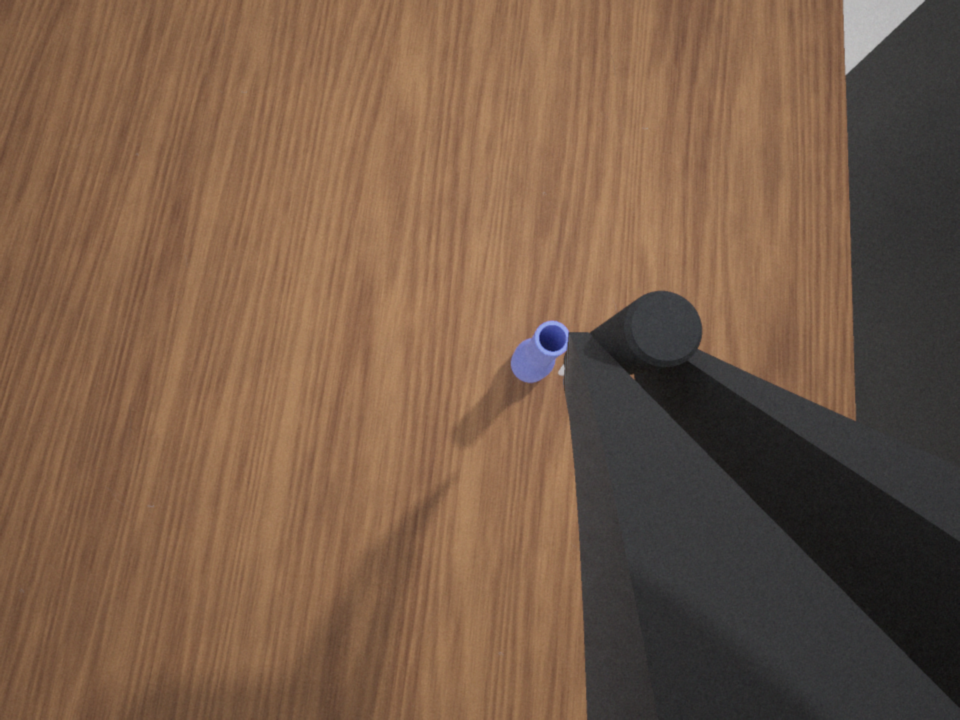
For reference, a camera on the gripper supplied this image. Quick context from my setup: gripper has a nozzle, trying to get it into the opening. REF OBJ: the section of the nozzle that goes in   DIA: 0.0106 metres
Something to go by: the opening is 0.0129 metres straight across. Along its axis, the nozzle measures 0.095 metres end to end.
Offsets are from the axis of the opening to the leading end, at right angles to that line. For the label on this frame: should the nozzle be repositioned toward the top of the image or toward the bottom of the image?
Top
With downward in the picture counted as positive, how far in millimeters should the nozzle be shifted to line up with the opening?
-17 mm
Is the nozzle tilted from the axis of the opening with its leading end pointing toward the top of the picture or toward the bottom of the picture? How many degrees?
Up, 1°
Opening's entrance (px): (552, 338)
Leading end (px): (560, 372)
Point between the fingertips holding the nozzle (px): (610, 355)
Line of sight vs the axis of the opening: 15°
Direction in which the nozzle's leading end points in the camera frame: [0.02, 0.12, 0.99]
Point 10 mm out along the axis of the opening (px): (556, 333)
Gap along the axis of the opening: 11 mm
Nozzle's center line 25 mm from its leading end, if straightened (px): (574, 365)
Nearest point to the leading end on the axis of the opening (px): (556, 333)
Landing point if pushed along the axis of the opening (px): (556, 375)
